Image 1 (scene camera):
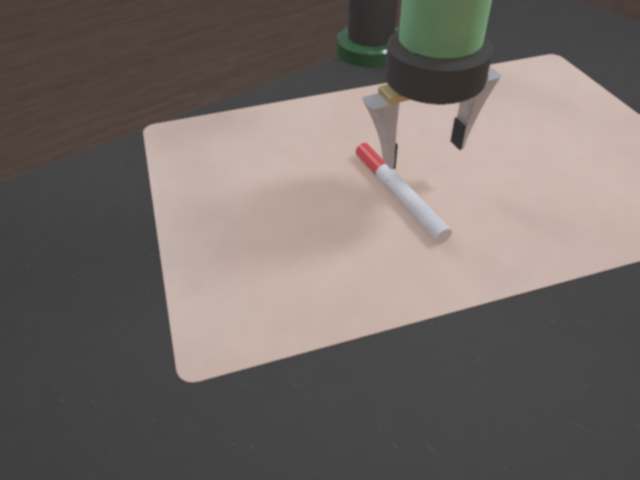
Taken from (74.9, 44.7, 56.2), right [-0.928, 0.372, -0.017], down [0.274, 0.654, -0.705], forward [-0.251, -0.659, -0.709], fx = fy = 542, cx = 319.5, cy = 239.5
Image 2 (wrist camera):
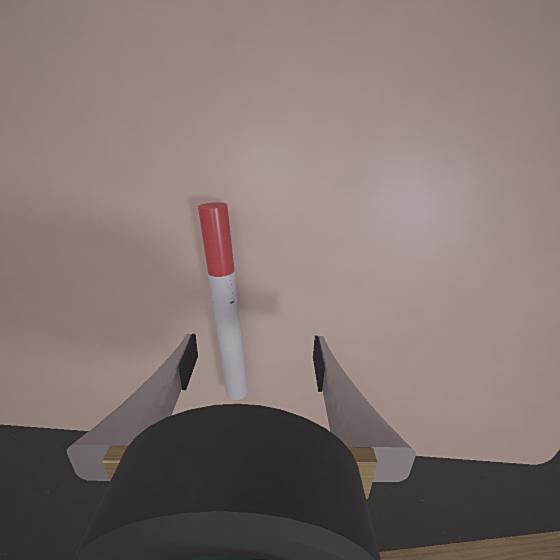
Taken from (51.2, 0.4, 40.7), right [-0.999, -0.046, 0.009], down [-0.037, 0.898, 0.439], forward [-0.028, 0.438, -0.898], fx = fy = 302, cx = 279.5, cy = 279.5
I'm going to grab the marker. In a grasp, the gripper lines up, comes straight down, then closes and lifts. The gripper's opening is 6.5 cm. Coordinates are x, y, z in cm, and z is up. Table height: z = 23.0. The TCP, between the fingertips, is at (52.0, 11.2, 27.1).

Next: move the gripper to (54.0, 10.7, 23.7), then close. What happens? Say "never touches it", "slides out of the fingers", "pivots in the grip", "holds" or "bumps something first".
holds

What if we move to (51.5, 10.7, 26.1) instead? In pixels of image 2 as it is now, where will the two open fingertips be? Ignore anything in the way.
(209, 328) and (321, 329)

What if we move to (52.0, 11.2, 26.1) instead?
(201, 334) and (311, 335)

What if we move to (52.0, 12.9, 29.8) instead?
(186, 405) and (316, 407)

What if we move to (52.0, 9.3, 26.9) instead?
(195, 315) and (316, 317)

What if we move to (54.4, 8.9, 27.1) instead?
(147, 308) and (272, 310)

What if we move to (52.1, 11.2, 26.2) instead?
(199, 335) and (310, 336)
